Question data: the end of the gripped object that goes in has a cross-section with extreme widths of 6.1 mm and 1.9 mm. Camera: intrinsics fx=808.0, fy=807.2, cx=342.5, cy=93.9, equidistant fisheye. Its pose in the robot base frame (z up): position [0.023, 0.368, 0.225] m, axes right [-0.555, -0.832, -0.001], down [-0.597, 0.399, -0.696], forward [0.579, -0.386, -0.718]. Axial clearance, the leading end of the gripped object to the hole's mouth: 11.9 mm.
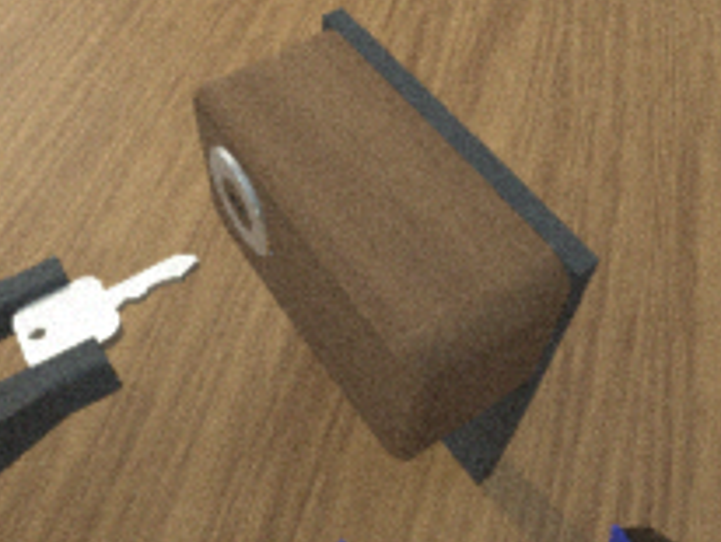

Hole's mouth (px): [237, 203]
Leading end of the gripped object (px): [196, 260]
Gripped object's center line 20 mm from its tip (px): [105, 306]
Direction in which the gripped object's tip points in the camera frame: [0.83, -0.40, 0.39]
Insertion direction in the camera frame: [0.83, -0.40, 0.39]
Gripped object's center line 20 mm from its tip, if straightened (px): [105, 306]
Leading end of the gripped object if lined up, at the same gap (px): [183, 230]
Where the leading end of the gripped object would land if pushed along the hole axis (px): [249, 233]

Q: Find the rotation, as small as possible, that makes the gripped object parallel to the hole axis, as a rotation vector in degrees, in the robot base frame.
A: [0, 0, 0]

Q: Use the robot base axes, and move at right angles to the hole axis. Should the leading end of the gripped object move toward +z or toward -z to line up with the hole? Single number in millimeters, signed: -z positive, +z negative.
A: -5.8

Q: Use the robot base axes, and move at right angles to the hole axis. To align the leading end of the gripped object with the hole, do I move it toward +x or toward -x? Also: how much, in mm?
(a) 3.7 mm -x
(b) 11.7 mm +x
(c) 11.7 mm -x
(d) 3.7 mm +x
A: d

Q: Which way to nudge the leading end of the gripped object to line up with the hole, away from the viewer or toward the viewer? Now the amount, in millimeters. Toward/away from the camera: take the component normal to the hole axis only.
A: Unclear from this view: probably between 12.0 mm toward and 2.0 mm away. I'd look again from closer, or from another side.

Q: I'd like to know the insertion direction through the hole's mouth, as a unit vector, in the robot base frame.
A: [0.00, -1.00, 0.00]

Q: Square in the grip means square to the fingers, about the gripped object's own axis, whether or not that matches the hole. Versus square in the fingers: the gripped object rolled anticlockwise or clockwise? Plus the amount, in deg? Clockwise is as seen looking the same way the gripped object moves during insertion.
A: Unclear from this view: somewhere between 42° clockwise and 10° anticlockwise. I'd look again from closer, or from another side.

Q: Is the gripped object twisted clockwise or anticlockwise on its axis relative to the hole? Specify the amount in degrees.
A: Hard to tell from this view: somewhere between 8° anticlockwise and 61° anticlockwise. A closer look or another angle would help.
